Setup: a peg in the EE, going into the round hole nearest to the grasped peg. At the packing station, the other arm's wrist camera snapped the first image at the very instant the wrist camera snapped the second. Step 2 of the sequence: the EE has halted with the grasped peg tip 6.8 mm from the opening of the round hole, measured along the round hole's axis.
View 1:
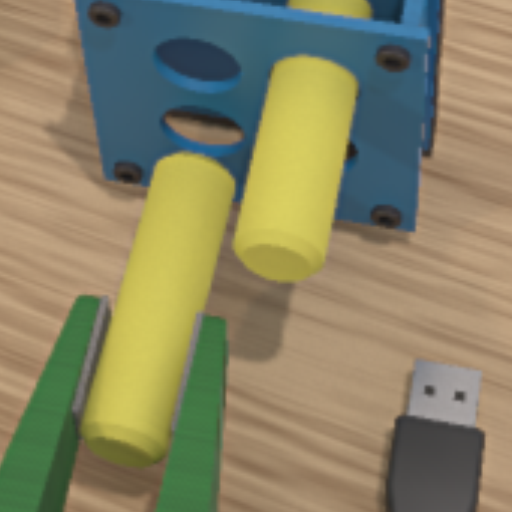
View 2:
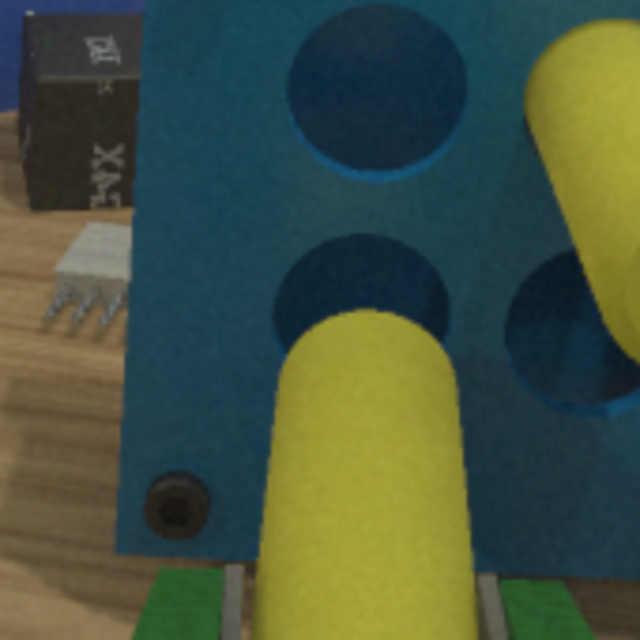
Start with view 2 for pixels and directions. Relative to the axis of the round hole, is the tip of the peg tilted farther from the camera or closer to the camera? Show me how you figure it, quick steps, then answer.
If it were straight, the peg would be seen about 28° from end-on
It's seen about 31° from end-on
Its rear end leans 31 - 28 = 3° farther from the camera, so its tip points closer to the camera
So: closer
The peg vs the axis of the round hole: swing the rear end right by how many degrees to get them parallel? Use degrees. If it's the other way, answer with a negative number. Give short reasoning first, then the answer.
Tip at (367, 382)
20 mm back along its center line: (365, 538)
If it were straight, that would be at (374, 525)
The difference has a component of 9.8 px left
At about 13.8 px/mm, that's 9.8 / 13.8 = 0.7 mm
Its rear end leans asin(0.7 / 20) = 2° that way, so its tip points right
So: +2
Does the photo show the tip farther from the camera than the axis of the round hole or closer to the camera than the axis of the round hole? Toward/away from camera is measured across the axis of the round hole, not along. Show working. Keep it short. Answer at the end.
View 2: tip at (367, 382), round hole at (362, 320)
View 1: tip at (197, 169), round hole at (202, 131)
Let g be the gap along the axis, d the offset away from view 2's camera, and s the offset to the right in view 2
s ≈ 0.2 mm
In view 2 it looks 5.0 mm out along the axis: 0.45 g + 0.9 d = 5.0
In view 1 it looks 6.9 mm out along the axis: 0.85 g + 0.5 d - 0.15 s = 6.9
Solving: g = 6.9 mm, d = 2.1 mm
So: farther
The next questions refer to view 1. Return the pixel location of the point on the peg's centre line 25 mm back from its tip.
(163, 294)
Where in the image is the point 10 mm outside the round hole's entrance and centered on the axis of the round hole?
(191, 177)
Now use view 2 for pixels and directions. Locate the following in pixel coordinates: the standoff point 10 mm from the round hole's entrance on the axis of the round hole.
(365, 377)
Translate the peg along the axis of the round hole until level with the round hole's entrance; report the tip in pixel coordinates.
(365, 343)
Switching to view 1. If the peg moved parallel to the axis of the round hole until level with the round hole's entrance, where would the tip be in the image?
(205, 137)
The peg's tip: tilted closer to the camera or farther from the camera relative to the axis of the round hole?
closer
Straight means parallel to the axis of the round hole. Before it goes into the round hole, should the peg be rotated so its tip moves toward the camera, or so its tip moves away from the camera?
It should be rotated so its tip moves away from the camera.
